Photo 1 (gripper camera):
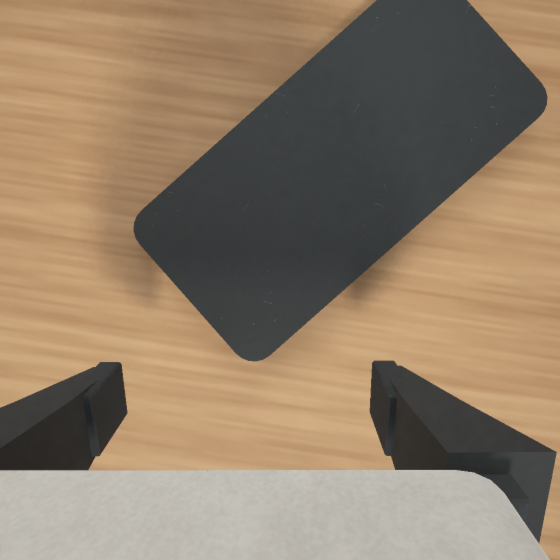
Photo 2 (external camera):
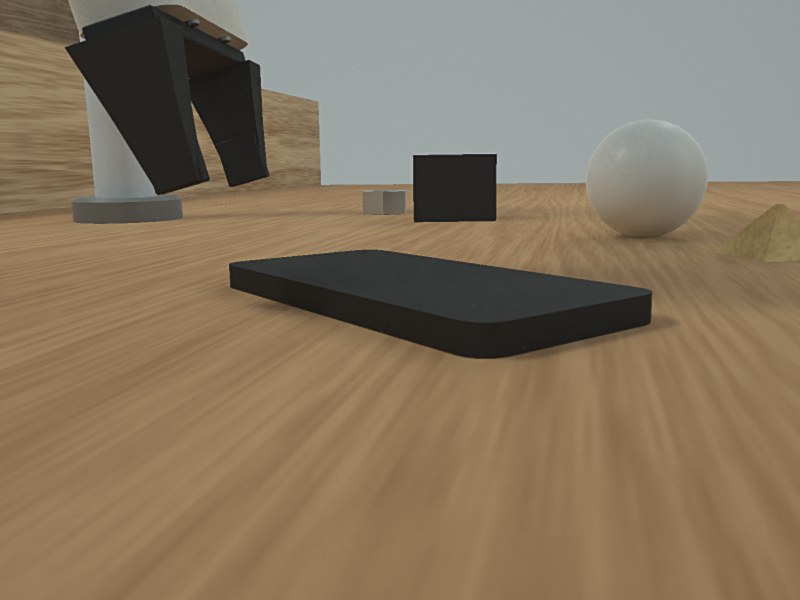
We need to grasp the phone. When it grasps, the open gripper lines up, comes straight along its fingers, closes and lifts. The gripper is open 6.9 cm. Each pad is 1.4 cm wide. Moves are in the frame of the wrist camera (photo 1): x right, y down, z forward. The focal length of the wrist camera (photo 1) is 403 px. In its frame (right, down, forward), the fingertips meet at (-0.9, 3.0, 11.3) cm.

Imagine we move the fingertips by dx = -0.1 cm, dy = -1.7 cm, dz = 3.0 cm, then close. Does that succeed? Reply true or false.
false

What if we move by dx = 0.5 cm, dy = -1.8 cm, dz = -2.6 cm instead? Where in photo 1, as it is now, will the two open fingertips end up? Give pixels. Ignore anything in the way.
(103, 338) and (421, 336)

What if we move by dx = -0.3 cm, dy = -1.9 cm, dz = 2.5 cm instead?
(143, 312) and (345, 311)

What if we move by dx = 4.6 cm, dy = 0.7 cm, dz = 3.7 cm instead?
(285, 379) and (471, 378)
